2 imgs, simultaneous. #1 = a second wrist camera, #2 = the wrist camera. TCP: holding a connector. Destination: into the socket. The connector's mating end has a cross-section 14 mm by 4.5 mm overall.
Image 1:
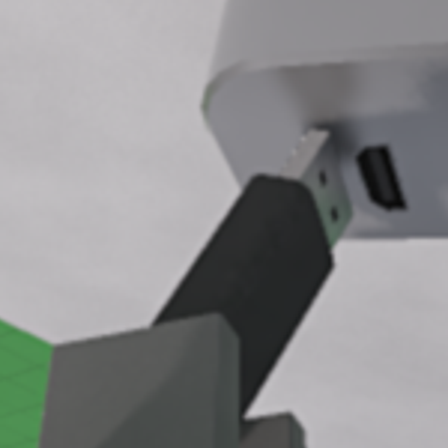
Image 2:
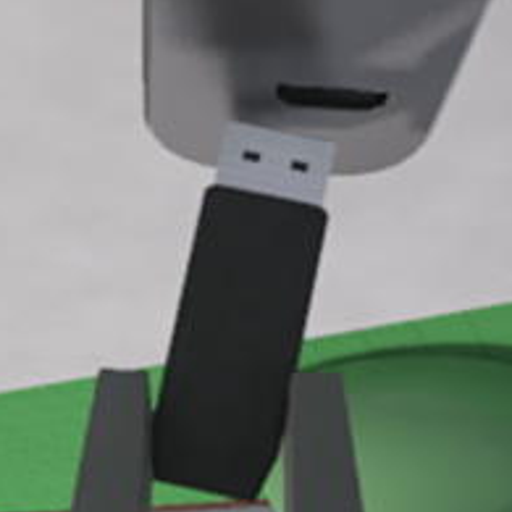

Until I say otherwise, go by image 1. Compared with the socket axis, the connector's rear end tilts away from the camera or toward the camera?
toward

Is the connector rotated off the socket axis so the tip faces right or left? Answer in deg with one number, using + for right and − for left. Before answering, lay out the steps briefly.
Tip at (327, 170)
20 mm back along its center line: (253, 287)
If it were straight, that would be at (306, 310)
The difference has a component of 55.4 px left
At about 8.63 px/mm, that's 55.4 / 8.63 = 6.4 mm
Its rear end leans asin(6.4 / 20) = 19° that way, so its tip points right
Answer: +19

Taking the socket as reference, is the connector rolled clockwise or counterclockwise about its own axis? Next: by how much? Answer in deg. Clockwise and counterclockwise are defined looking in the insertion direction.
counterclockwise, 3°

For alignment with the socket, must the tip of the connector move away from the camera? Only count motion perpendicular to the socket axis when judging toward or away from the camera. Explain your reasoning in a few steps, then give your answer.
Image 1: tip at (327, 170), socket at (380, 179)
Image 2: tip at (281, 134), socket at (331, 98)
Let g be the gap along the axis, d the offset away from image 1's camera, and s the offset to the right in image 1
s ≈ -6.8 mm
In image 1 it looks -0.3 mm out along the axis: 0.82 g + 0.58 d + 0.02 s = -0.3
In image 2 it looks -6.5 mm across the axis (right is positive): 0.89 d + 0.45 s = -6.5
Solving: g = 2.5 mm, d = -3.9 mm
Answer: yes
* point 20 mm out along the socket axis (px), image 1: (363, 315)
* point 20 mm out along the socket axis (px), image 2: (334, 239)
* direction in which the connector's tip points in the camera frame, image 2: [0.21, -0.97, 0.10]
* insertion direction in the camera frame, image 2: [0.02, -0.93, 0.37]
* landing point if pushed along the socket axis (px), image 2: (281, 118)
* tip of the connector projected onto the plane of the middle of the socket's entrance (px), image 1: (329, 154)
